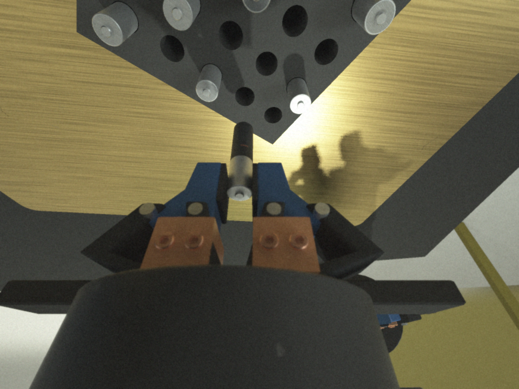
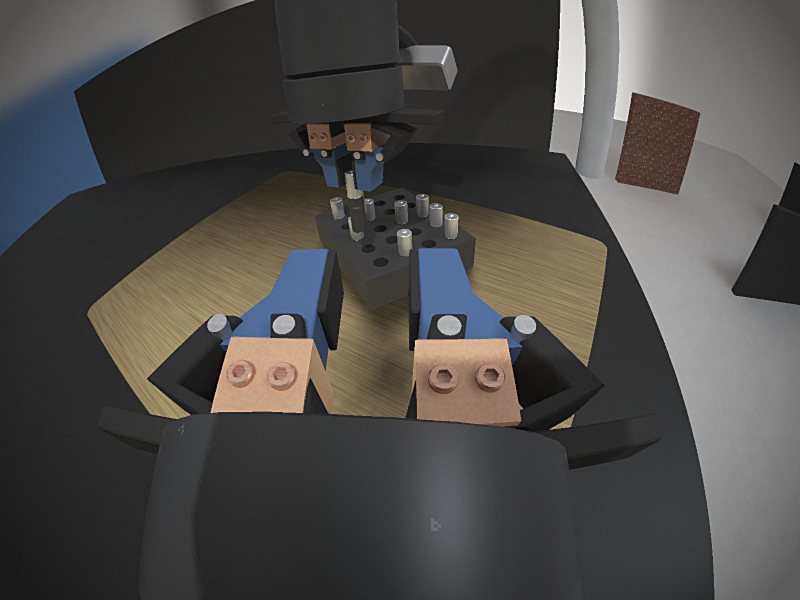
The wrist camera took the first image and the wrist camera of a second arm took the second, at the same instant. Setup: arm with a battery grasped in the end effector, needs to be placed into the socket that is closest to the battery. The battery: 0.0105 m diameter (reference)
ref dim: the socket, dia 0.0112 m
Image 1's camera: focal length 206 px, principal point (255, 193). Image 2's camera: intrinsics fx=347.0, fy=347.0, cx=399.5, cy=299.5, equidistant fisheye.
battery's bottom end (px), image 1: (243, 130)
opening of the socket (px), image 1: (244, 96)
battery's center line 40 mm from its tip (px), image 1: (240, 186)
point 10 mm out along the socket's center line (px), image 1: (244, 106)
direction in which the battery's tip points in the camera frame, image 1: [0.00, -0.78, 0.63]
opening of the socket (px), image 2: (368, 248)
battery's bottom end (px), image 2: (359, 229)
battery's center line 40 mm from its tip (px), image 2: (353, 177)
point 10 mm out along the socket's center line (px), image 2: (366, 237)
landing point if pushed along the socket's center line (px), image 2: (363, 253)
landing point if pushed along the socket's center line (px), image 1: (245, 108)
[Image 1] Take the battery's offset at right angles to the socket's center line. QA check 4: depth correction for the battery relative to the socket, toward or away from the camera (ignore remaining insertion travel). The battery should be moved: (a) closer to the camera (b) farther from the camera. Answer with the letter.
a
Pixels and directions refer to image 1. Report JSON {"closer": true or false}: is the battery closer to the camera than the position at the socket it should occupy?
{"closer": false}
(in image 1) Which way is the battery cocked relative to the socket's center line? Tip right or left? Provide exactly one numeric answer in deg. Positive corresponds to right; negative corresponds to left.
0.0
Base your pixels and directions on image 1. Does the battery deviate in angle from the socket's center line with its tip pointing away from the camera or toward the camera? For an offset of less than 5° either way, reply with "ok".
ok
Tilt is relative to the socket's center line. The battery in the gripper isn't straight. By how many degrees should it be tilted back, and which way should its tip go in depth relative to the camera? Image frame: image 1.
1.9°, tip toward the camera
